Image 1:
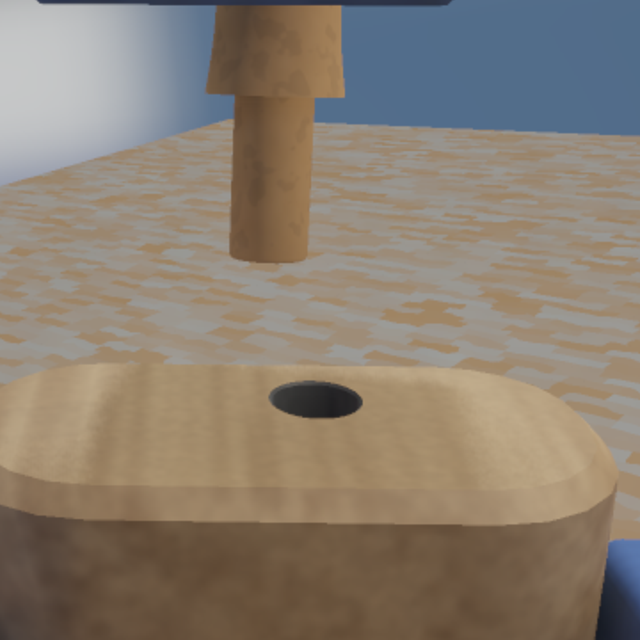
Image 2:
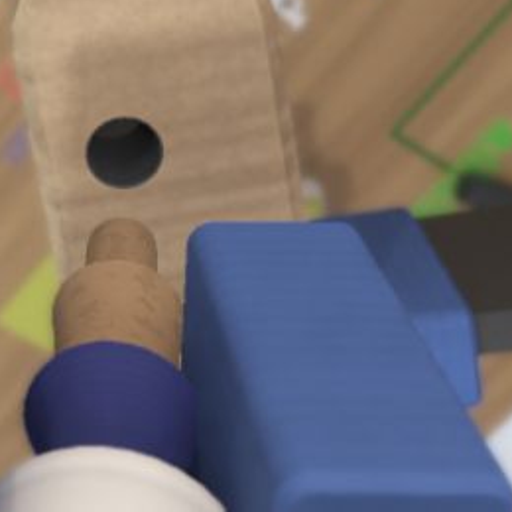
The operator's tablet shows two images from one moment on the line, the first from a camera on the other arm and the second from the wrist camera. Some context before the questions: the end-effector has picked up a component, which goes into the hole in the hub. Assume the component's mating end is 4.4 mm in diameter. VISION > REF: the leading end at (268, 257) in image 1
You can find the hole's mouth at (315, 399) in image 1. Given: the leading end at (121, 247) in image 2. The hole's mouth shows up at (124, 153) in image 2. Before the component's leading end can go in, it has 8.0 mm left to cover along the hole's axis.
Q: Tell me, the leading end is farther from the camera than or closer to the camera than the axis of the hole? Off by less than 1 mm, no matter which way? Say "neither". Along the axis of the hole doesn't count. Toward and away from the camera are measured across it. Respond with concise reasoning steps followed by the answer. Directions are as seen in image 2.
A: Image 2: leading end at (121, 247), hole at (124, 153)
Image 1: leading end at (268, 257), hole at (315, 399)
Let g be the gap along the axis, d the offset away from image 2's camera, and s the offset to the right in image 2
s ≈ -1.8 mm
In image 2 it looks 5.7 mm out along the axis: 0.4 g + 0.92 d + 0.02 s = 5.7
In image 1 it looks 7.8 mm out along the axis: 0.91 g - 0.08 d - 0.4 s = 7.8
Solving: g = 8.0 mm, d = 2.7 mm
Final answer: Farther

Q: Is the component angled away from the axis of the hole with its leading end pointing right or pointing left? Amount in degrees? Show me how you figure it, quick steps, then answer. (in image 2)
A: Leading end at (121, 247)
20 mm back along its center line: (111, 434)
If it were straight, that would be at (168, 433)
The difference has a component of 54.9 px left
At about 20.26 px/mm, that's 54.9 / 20.26 = 2.7 mm
Its tail end leans asin(2.7 / 20) = 8° that way, so its leading end points right
Final answer: Right, 8 degrees

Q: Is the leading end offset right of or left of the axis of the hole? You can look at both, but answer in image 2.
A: Left

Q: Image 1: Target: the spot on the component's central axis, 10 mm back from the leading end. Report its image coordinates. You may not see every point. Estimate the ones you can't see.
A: (275, 77)

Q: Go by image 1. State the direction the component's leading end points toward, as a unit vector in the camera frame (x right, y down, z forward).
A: [-0.03, 0.98, 0.20]

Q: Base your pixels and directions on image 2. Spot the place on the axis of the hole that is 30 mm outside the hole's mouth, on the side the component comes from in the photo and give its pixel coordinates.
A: (197, 399)

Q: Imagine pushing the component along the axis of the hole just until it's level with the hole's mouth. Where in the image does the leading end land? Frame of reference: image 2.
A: (108, 195)

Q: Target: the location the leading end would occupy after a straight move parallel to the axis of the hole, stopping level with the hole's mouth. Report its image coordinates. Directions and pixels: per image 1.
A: (263, 387)
